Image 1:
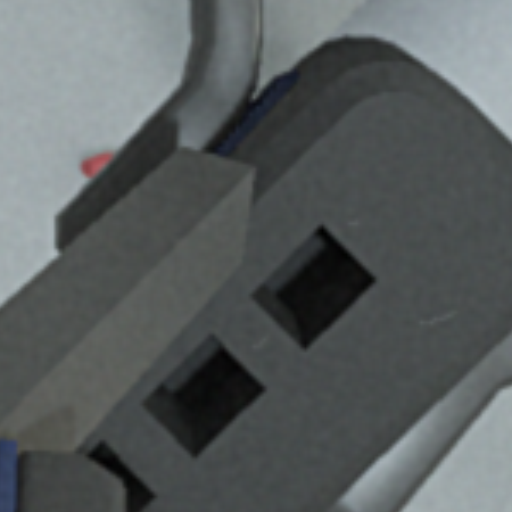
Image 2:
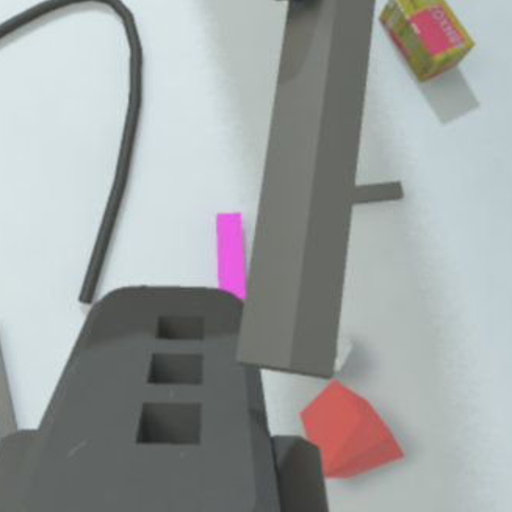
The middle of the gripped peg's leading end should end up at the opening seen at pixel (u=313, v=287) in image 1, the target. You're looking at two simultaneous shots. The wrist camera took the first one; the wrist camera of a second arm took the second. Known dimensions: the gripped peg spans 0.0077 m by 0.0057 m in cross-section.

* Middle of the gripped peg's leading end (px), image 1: [214, 202]
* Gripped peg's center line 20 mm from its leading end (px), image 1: [100, 314]
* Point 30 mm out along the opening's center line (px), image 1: [357, 408]
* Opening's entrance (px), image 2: [170, 422]
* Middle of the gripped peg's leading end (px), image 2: [283, 372]
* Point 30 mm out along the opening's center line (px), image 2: [175, 113]
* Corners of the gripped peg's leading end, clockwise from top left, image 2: [235, 364], [288, 372], [333, 380], [278, 372]
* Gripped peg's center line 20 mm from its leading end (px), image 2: [309, 172]
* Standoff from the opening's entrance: 5 mm
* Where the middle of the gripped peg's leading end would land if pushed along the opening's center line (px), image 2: [281, 424]
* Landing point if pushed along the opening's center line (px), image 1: [211, 189]
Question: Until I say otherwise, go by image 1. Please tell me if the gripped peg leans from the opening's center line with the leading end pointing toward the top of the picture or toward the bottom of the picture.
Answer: Up
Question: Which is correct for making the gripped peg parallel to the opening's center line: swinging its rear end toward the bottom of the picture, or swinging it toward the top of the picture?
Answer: Up
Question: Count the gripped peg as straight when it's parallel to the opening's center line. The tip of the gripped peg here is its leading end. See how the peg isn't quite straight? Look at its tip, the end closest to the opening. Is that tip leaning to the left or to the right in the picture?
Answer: Right
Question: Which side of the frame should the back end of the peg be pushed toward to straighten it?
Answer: Right
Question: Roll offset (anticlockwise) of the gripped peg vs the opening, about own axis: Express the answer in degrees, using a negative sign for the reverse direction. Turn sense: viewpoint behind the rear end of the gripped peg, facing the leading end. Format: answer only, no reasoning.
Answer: 35
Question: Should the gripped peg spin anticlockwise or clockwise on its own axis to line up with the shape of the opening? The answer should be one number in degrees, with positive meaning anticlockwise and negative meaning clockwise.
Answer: -35
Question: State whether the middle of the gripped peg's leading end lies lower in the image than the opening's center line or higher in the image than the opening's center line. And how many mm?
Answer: 7 mm higher
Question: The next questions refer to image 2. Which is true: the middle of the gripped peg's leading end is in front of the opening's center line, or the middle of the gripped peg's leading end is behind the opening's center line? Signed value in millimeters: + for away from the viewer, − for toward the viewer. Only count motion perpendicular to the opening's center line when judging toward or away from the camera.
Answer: 0
